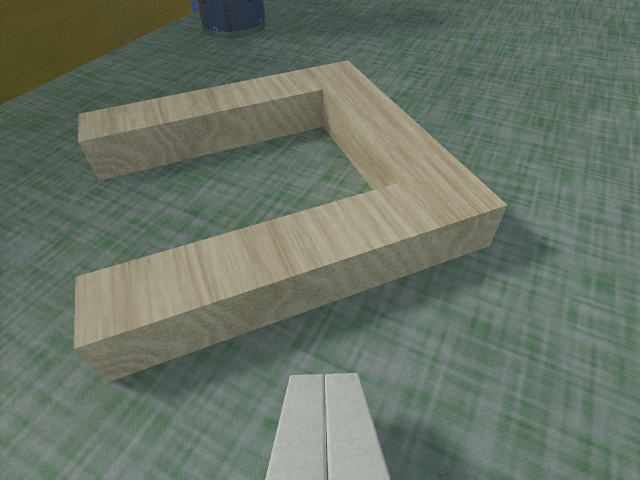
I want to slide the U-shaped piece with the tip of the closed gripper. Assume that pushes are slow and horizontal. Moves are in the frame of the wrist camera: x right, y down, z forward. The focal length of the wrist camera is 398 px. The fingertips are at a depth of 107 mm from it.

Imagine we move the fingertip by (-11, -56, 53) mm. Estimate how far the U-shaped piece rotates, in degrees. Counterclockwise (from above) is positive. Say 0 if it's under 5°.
0

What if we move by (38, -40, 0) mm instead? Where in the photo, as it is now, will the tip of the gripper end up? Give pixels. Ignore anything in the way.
(468, 257)

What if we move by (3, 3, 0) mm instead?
(337, 416)

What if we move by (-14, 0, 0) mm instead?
(274, 407)

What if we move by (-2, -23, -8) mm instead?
(316, 329)
